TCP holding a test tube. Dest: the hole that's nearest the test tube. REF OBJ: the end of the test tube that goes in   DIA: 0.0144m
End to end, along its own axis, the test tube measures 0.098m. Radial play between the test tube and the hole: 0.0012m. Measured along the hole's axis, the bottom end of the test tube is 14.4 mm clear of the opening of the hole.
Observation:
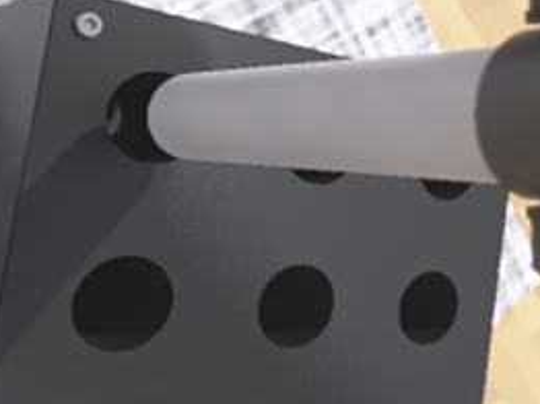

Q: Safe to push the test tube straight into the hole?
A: Yes. It's lined up and straight, so slide it straight in.

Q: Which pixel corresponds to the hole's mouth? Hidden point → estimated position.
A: [156, 117]

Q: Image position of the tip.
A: [190, 116]

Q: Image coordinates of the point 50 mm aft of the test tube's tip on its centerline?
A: [350, 115]

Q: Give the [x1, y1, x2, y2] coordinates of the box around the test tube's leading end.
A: [150, 78, 228, 155]

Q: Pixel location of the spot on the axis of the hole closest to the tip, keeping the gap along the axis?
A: [188, 117]

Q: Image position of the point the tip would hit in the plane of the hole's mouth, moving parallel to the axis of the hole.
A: [157, 117]

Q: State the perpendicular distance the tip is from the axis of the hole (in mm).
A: 0 mm
